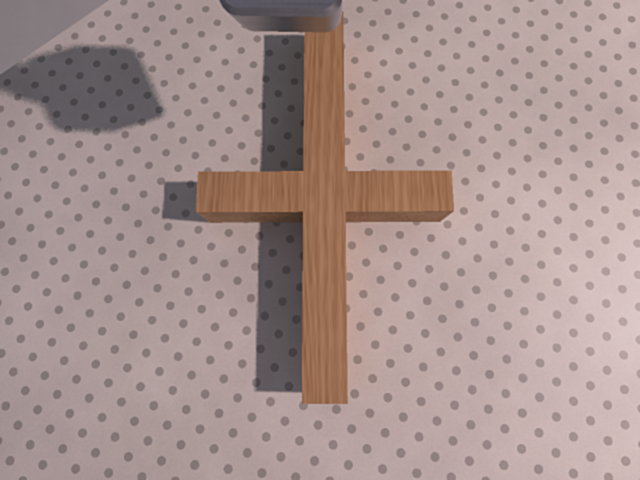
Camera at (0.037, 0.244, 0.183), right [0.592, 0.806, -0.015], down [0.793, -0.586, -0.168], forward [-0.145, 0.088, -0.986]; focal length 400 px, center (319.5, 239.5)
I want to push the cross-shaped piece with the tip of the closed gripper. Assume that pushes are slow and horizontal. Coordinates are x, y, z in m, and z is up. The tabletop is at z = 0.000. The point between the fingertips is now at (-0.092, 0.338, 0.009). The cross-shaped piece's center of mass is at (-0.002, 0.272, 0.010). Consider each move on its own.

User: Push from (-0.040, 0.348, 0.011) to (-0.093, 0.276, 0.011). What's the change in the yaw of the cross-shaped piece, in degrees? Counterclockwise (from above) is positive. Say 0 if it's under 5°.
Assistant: 36

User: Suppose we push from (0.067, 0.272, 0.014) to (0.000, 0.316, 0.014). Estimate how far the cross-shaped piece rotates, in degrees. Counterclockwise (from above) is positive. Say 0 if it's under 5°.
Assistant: 29

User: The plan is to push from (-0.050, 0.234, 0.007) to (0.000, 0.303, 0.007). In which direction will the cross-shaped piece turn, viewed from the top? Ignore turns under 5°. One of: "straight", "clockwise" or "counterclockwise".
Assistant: clockwise

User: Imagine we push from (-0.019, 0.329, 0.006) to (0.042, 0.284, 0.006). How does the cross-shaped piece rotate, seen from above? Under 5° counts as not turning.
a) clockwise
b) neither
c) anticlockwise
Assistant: a

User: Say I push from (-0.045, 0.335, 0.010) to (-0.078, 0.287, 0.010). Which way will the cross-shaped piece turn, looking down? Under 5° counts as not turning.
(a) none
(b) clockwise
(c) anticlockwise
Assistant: c

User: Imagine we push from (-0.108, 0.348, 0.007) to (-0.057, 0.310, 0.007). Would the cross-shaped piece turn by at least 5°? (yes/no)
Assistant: no

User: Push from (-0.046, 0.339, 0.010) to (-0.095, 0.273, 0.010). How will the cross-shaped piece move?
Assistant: It slides, and turns counterclockwise by about 40° (seen from above).

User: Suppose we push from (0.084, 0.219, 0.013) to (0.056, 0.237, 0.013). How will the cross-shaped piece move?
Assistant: It slides along with almost no turn.

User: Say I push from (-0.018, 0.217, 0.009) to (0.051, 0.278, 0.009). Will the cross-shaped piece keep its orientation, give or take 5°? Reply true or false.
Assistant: false

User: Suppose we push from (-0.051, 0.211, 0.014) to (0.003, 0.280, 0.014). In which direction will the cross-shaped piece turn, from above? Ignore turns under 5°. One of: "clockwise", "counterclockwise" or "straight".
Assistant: straight

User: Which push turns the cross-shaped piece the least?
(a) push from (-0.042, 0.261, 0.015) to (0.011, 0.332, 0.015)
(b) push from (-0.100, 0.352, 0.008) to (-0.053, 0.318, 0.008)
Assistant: (b)

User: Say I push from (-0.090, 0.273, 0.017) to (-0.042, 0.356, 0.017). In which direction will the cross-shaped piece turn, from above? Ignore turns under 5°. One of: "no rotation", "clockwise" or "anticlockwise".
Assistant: clockwise

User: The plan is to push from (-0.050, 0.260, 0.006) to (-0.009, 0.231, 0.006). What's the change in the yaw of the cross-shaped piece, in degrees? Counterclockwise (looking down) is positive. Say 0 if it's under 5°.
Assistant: 26
